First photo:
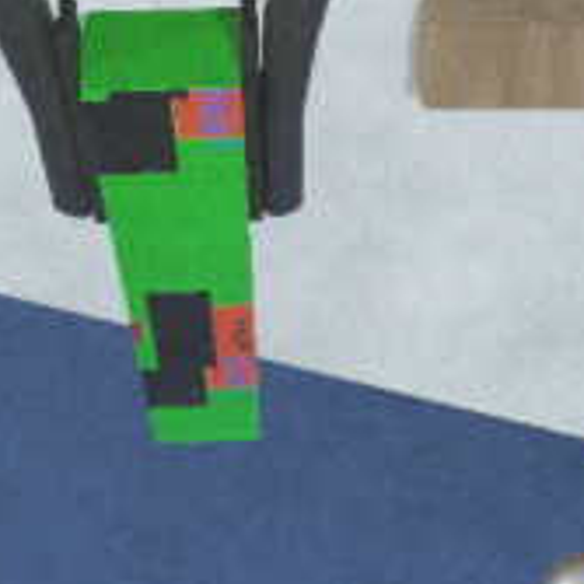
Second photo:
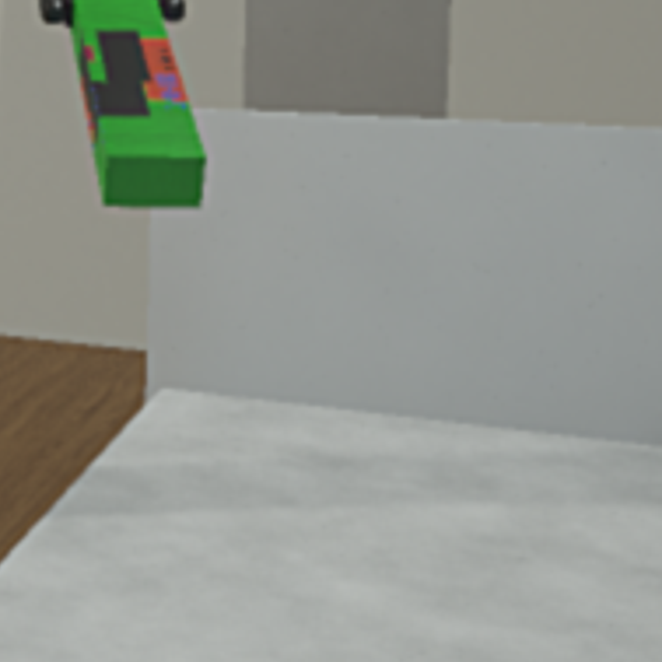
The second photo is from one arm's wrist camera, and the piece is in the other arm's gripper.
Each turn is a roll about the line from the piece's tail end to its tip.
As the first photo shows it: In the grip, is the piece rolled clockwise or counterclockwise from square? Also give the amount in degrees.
1.5° counterclockwise

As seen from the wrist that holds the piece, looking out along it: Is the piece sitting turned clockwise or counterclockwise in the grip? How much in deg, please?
1.5° counterclockwise
